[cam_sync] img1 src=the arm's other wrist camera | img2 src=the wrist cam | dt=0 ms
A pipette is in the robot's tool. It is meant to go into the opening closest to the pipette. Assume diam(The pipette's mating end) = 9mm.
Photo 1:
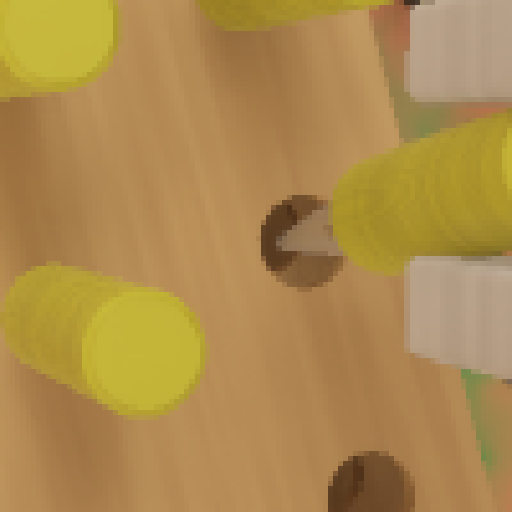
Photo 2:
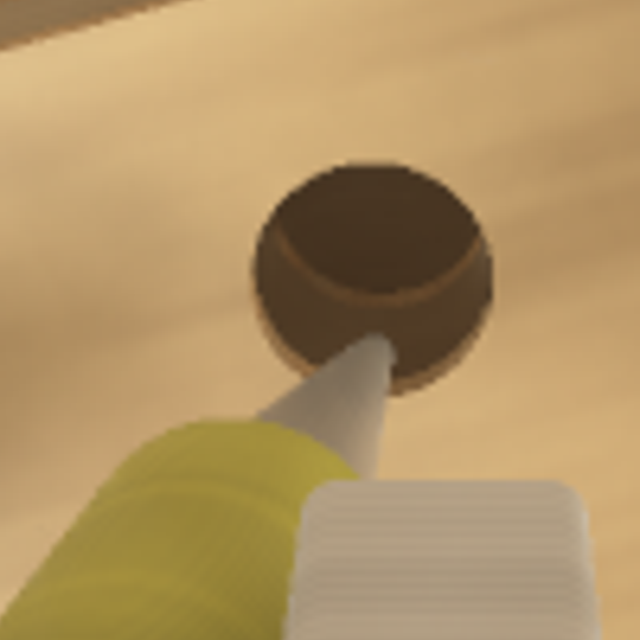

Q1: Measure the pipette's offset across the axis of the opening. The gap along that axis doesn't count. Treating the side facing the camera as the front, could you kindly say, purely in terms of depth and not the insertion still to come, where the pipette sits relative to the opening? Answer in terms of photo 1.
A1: In front of it

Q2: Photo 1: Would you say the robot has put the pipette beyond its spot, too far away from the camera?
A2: No

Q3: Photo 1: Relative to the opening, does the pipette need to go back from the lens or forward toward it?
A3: Back from the lens, 3.0 mm.

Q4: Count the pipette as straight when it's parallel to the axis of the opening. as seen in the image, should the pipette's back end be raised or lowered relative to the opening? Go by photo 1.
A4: it should be lowered.

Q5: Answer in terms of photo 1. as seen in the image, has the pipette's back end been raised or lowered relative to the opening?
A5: it's been raised.
